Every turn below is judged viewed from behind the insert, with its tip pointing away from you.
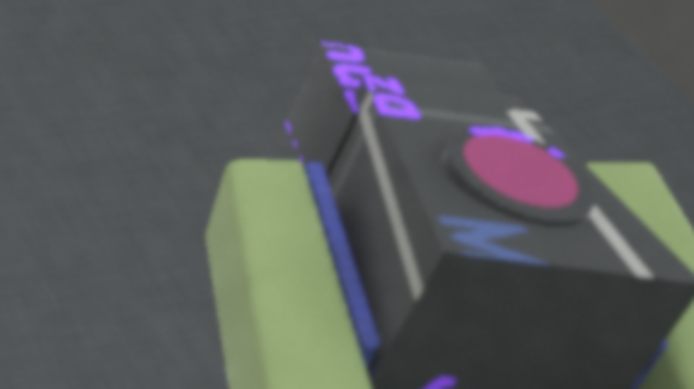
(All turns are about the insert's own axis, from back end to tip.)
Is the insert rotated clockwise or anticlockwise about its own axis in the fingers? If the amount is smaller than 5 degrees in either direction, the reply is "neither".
clockwise
